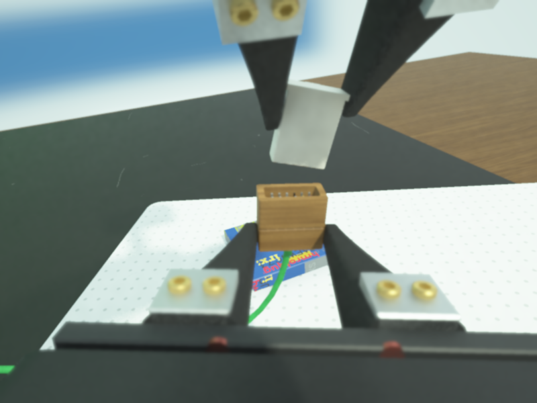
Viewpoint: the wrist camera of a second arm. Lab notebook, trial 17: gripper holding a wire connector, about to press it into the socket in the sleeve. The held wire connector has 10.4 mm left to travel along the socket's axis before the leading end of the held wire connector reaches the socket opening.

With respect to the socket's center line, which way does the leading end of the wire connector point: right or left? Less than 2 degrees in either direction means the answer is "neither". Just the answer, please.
left

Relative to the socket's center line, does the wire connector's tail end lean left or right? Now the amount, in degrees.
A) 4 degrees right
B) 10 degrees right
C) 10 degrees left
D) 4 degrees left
B

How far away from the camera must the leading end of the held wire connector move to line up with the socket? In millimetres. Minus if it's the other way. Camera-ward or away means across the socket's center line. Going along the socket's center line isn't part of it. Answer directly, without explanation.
-5.6

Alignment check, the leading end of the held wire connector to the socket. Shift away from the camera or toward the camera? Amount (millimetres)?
toward, 5.6 mm

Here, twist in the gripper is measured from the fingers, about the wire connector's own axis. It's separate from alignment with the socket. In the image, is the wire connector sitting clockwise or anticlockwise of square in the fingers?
clockwise

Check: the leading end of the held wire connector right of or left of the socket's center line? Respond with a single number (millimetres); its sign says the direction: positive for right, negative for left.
+1.3

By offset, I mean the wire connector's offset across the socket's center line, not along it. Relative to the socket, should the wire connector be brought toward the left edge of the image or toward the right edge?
It should be brought toward the left edge.

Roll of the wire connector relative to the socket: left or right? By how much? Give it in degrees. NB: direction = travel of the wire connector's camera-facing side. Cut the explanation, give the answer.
0 degrees
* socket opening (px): [291, 191]
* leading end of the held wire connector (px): [296, 161]
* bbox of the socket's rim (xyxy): [263, 185, 320, 197]
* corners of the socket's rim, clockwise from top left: [263, 187], [315, 185], [320, 195], [265, 197]
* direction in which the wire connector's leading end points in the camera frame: [-0.20, 0.85, 0.48]
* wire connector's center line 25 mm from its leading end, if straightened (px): [300, 95]
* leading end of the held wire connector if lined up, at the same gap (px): [292, 166]
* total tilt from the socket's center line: 10 degrees
